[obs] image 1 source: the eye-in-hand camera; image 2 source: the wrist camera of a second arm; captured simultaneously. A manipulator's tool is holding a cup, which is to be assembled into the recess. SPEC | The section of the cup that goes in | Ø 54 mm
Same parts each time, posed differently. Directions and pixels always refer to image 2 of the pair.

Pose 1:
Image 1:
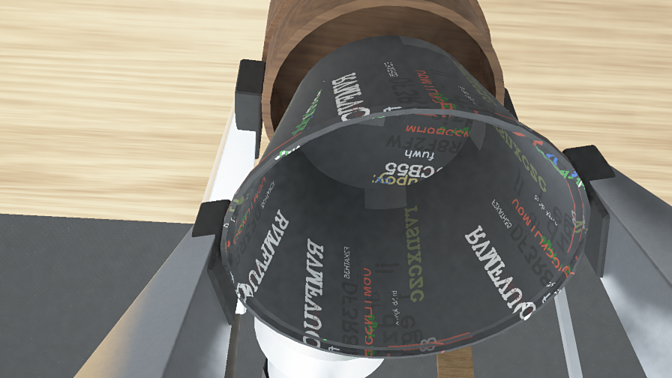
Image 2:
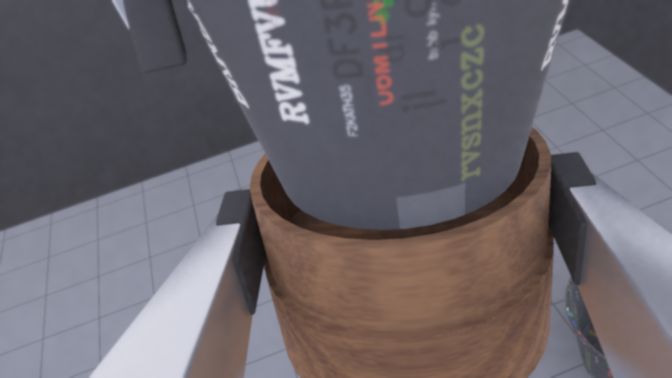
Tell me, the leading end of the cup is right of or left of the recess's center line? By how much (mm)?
Right, 0.8 mm
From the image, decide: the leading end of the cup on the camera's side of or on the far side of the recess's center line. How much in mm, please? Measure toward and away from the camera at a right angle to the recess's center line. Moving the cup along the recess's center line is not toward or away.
Camera's side, 2.6 mm
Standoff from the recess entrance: 0.2 mm

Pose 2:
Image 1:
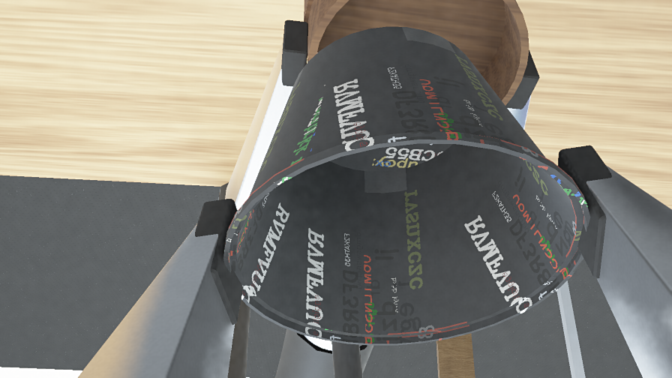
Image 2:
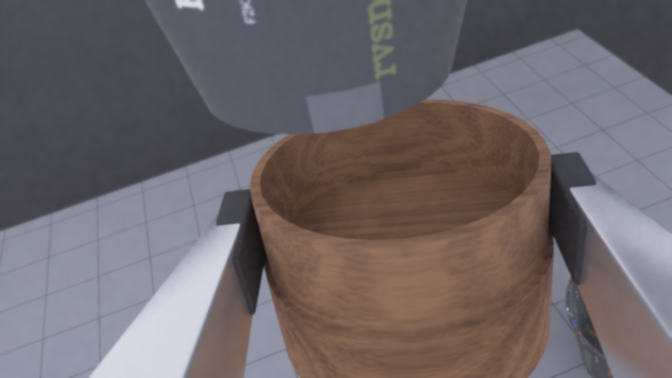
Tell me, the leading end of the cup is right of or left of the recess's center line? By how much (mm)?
Left, 12.6 mm
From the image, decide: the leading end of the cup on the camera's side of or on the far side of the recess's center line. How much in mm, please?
Far side, 1.4 mm
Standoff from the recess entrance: 22.8 mm

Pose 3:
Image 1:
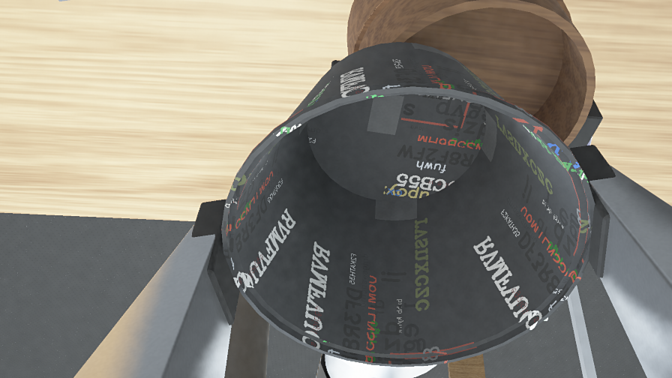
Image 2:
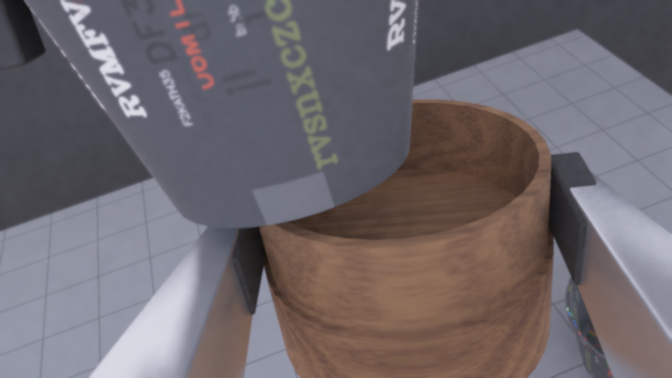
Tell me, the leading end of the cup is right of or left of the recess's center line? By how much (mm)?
Left, 23.7 mm
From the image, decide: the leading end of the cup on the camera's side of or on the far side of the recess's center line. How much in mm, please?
Camera's side, 3.9 mm
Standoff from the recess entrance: 4.4 mm

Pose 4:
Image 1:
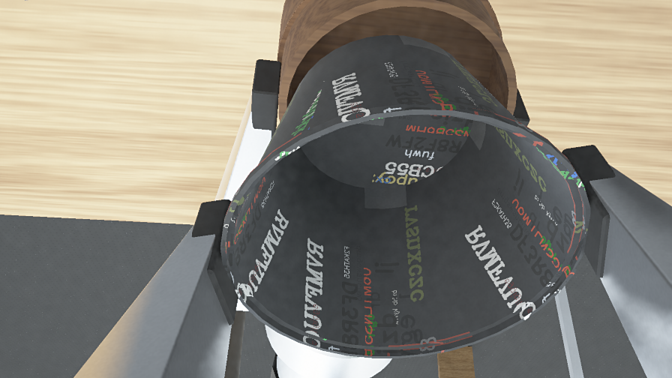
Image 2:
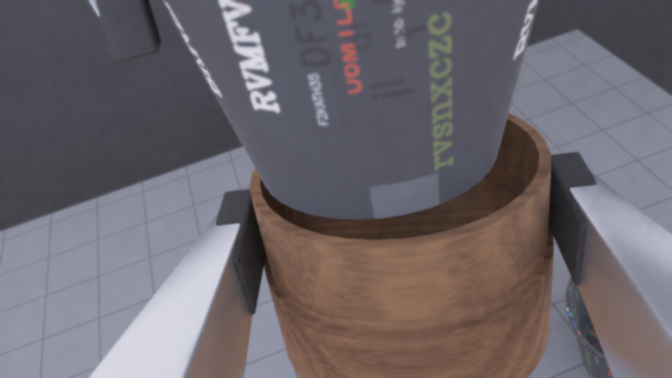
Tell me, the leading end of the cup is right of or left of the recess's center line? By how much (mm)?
Left, 3.9 mm
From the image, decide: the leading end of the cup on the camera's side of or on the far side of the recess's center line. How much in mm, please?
Camera's side, 1.5 mm
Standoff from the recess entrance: 2.8 mm

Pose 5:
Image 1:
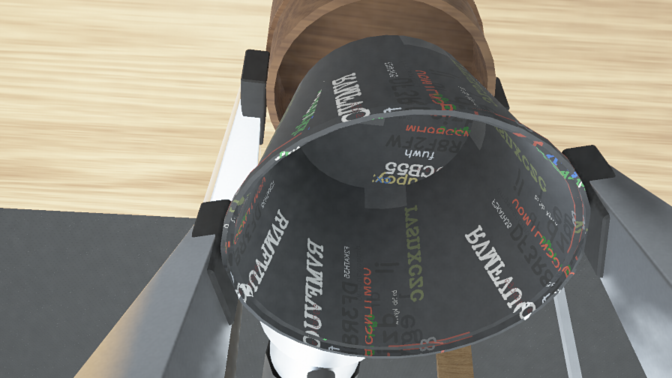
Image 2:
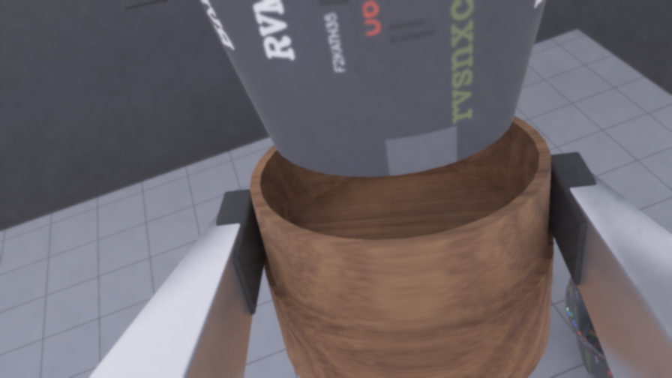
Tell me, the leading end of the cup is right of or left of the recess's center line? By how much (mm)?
0.0 mm
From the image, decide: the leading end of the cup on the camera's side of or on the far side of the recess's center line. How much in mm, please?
0.0 mm
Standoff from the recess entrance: 10.8 mm
